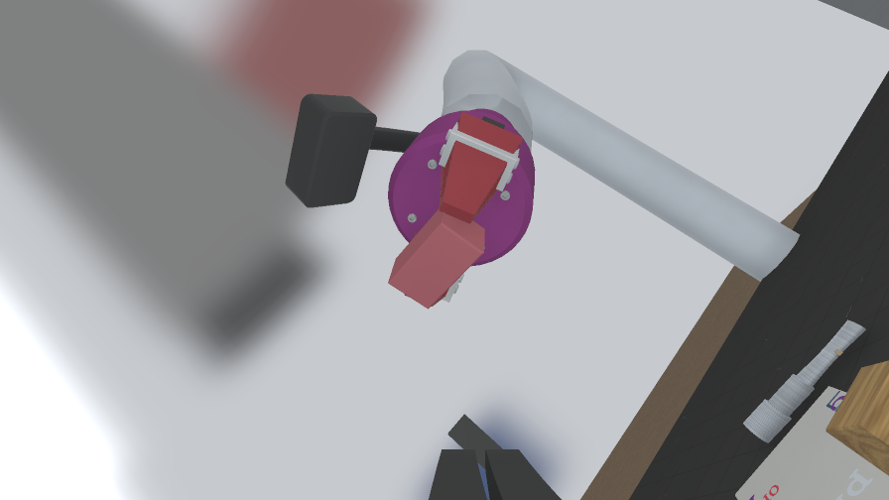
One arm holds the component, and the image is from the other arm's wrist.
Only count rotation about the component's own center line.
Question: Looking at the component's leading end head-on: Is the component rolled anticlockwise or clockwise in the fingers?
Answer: Clockwise
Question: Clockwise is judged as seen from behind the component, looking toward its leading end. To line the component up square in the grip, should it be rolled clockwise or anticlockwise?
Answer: Clockwise
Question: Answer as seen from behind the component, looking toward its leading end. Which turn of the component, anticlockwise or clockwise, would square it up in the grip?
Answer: Clockwise
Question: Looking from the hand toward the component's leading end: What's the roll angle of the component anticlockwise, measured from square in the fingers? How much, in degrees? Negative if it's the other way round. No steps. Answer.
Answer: 17
